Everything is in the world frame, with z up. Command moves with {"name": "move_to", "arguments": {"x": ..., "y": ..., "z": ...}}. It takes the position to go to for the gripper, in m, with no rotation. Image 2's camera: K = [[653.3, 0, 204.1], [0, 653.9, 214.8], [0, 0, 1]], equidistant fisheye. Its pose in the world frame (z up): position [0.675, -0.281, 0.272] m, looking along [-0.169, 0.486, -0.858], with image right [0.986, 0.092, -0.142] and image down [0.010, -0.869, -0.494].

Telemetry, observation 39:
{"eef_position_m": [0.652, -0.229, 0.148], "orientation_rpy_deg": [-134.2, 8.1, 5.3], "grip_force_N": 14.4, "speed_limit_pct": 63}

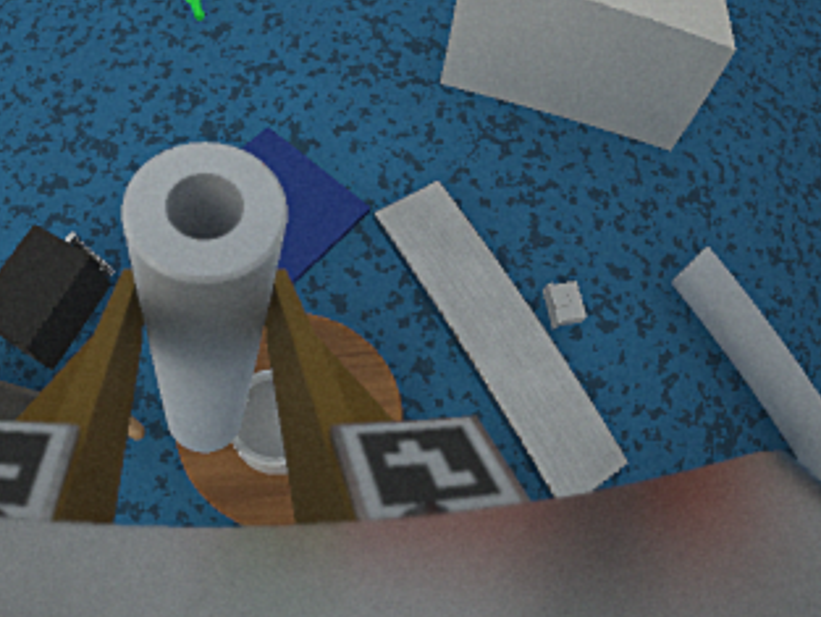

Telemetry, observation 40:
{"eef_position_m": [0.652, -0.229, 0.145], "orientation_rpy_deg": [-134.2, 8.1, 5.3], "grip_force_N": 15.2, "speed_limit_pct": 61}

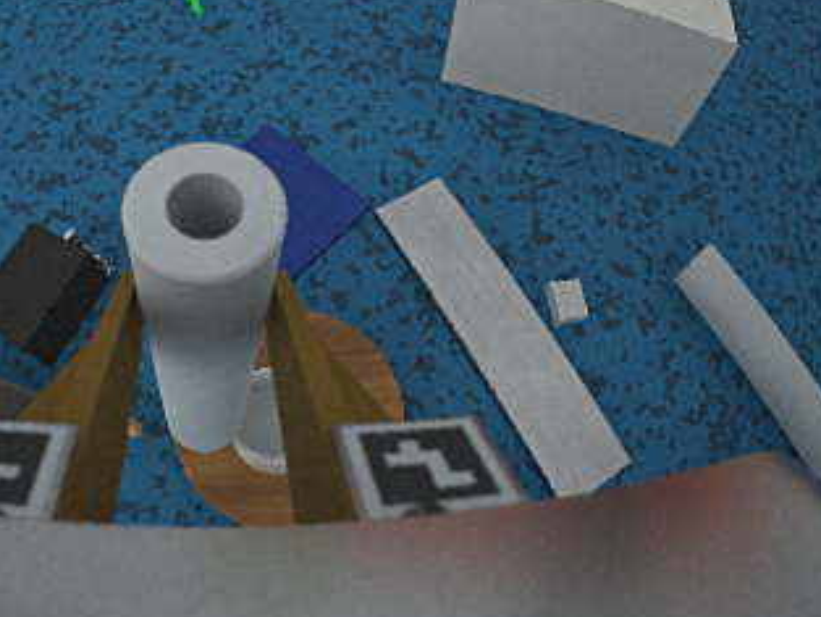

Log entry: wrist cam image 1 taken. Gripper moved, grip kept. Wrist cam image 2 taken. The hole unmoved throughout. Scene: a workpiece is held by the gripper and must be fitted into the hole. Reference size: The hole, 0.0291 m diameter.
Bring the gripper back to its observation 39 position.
{"name": "move_to", "arguments": {"x": 0.652, "y": -0.229, "z": 0.148}}
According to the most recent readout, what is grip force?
15.2 N
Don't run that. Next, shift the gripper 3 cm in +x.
{"name": "move_to", "arguments": {"x": 0.682, "y": -0.229, "z": 0.145}}
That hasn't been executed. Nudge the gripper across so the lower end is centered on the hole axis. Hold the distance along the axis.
{"name": "move_to", "arguments": {"x": 0.676, "y": -0.226, "z": 0.145}}
